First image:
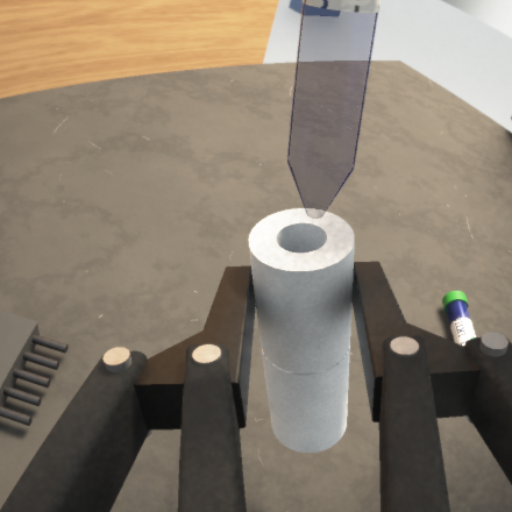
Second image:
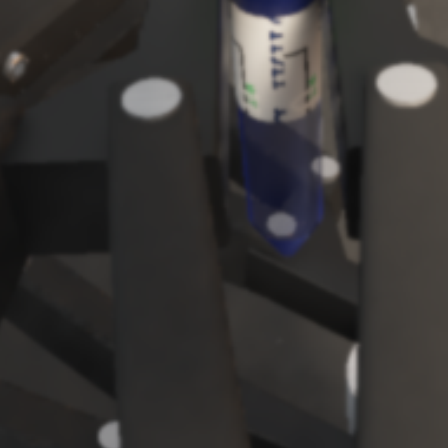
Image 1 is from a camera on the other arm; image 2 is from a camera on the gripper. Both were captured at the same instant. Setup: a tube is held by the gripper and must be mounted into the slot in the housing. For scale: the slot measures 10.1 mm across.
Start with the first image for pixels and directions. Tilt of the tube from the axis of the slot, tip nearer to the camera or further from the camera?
Nearer
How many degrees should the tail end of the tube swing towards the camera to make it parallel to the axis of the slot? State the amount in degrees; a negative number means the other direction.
4
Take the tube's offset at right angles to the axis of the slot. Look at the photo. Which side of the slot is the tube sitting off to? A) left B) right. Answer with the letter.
B
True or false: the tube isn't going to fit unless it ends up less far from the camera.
False
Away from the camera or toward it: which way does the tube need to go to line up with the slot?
away
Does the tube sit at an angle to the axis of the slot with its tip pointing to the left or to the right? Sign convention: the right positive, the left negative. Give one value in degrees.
-6
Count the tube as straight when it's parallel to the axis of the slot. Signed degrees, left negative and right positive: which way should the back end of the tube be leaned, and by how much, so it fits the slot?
-6°
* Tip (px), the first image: (314, 214)
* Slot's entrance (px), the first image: (301, 237)
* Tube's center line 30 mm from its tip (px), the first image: (339, 15)
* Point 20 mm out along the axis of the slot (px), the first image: (299, 147)
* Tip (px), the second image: (287, 249)
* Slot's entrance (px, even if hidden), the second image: (422, 370)
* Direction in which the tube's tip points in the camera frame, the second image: [-0.01, 0.75, 0.66]
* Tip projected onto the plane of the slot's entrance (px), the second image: (293, 333)
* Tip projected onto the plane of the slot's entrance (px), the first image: (316, 304)
